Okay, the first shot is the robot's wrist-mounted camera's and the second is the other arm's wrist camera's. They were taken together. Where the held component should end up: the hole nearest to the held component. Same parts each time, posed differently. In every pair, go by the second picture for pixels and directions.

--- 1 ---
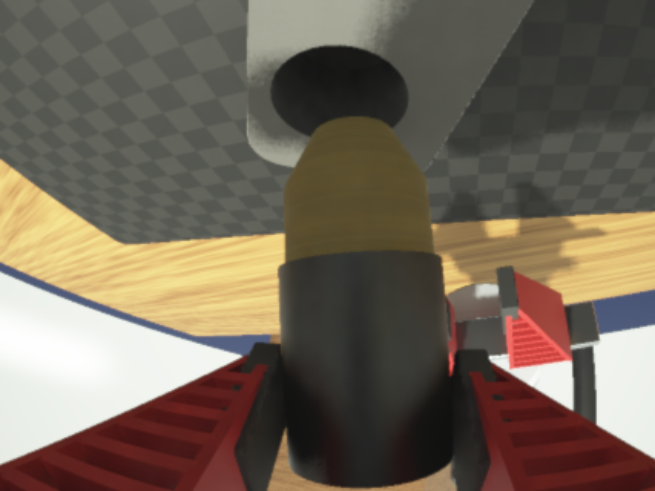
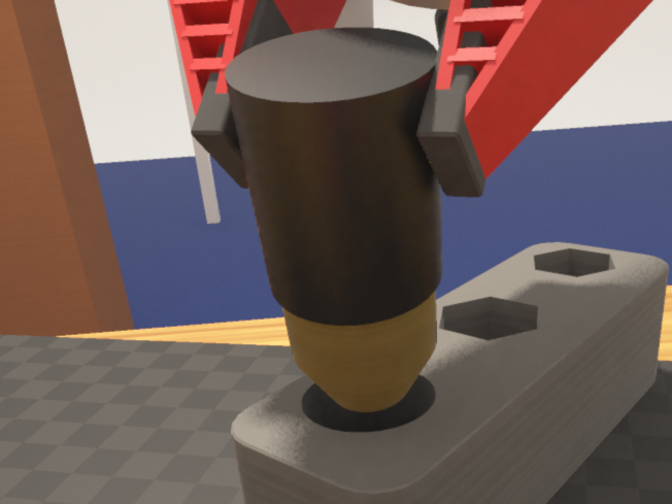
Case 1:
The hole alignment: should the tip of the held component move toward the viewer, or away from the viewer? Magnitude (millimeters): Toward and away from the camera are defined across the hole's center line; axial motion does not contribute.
6 mm away
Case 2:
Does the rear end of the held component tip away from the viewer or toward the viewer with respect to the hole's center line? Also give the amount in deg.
14.4° toward
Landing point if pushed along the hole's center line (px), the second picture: (371, 409)

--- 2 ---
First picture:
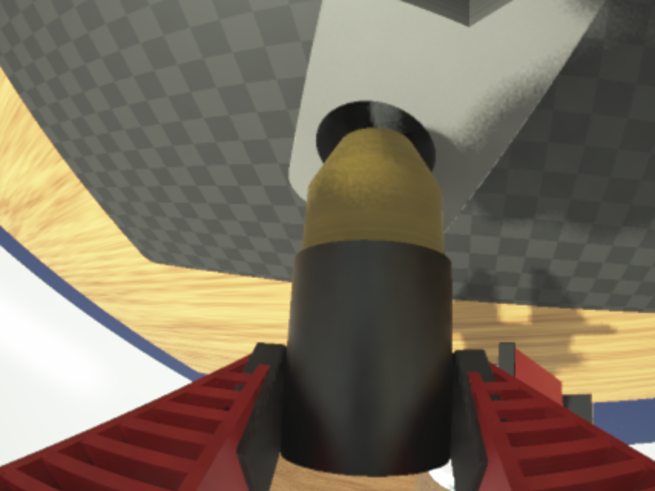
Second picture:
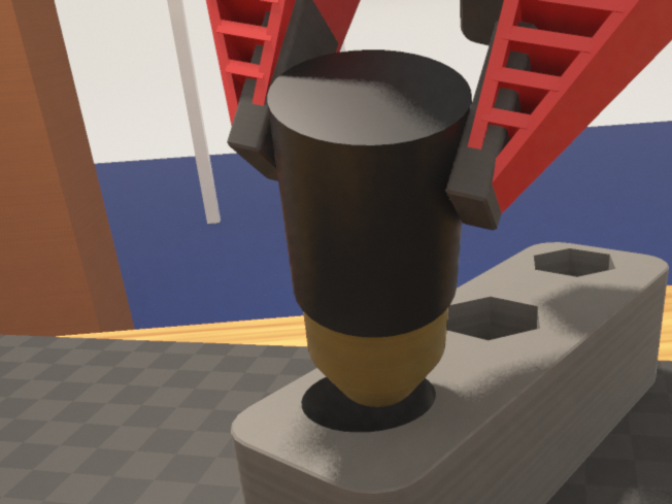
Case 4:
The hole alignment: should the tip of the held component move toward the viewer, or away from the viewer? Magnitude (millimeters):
3 mm toward
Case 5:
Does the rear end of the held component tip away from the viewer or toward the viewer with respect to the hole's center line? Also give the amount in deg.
19.9° toward
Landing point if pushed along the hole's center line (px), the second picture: (378, 389)
